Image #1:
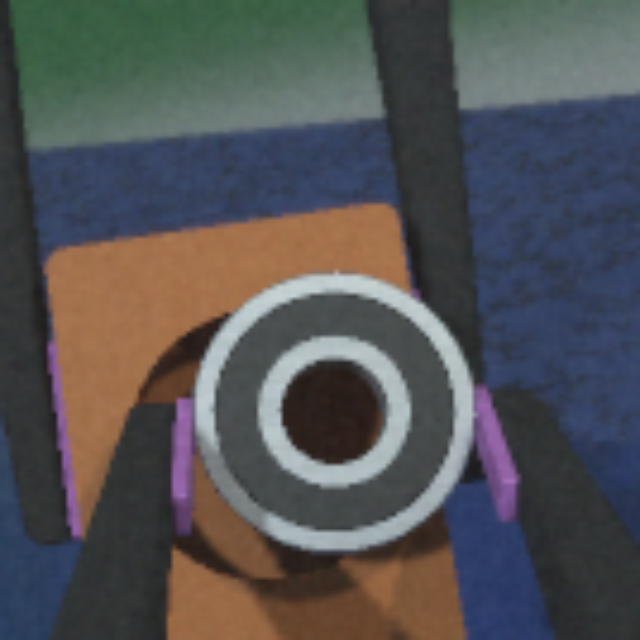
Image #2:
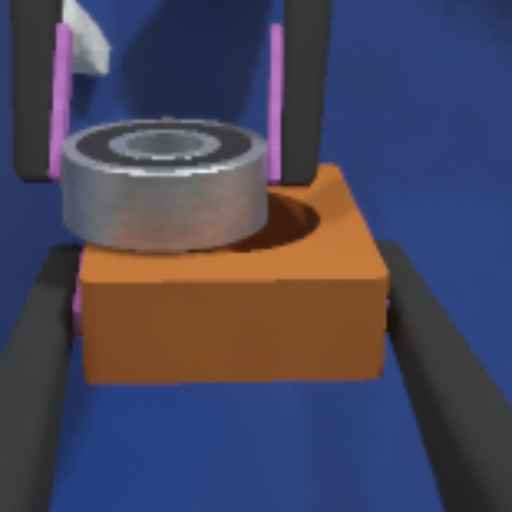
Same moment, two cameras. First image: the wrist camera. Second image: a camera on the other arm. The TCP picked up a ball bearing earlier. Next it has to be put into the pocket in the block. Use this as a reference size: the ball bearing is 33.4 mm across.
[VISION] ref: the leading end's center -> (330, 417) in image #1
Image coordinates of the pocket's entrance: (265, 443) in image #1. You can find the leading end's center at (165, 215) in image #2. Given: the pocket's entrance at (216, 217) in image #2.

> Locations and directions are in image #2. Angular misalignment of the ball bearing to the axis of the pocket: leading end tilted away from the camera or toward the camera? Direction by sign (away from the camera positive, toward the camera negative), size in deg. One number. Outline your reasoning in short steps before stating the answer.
Leading end at (165, 215)
10 mm back along its center line: (164, 156)
If it were straight, that would be at (164, 156)
The difference has a component of 0.0 px toward the camera
At about 1.69 px/mm, that's 0.0 / 1.69 = 0.0 mm
Its back end leans asin(0.0 / 10) = 0° that way
Answer: 0
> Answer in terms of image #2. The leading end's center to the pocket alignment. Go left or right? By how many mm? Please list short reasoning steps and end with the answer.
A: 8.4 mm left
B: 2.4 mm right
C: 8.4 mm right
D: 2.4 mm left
Leading end at (165, 215), pocket at (216, 217)
Gap along the axis ≈ 1.1 mm
Pushed straight in, it lands at (165, 222)
Its miss has a component of 51.0 px left
Scale that way ≈ 6.06 px/mm
Offset = 51.0 / 6.06 = 8.4 mm
Answer: C
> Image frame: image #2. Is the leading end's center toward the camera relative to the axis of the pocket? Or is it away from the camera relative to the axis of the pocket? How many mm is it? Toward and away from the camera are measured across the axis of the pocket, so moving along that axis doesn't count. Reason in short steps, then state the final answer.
Leading end at (165, 215), pocket at (216, 217)
Gap along the axis ≈ 1.1 mm
Pushed straight in, it lands at (165, 222)
Its miss has a component of 4.2 px toward the camera
Scale that way ≈ 1.95 px/mm
Offset = 4.2 / 1.95 = 2.2 mm
Answer: Toward, 2.2 mm
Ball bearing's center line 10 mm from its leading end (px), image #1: (333, 412)
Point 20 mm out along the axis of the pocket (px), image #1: (265, 435)
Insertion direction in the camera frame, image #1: [-0.02, 0.12, 0.99]
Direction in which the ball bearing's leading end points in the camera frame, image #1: [-0.02, 0.12, 0.99]
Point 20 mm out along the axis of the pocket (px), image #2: (216, 98)
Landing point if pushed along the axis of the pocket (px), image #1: (330, 418)
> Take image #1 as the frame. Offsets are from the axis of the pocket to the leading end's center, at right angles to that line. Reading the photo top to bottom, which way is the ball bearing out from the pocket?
Toward the top
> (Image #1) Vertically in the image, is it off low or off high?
High
